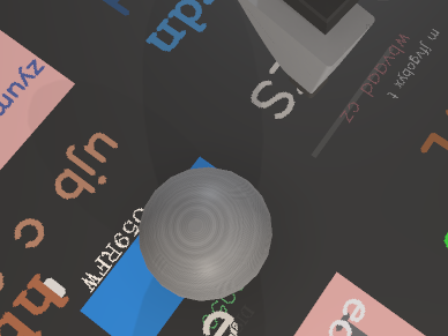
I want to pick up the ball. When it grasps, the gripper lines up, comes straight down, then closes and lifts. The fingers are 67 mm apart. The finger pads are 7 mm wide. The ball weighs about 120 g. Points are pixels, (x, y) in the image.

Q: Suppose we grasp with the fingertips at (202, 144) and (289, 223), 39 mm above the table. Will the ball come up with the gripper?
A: No
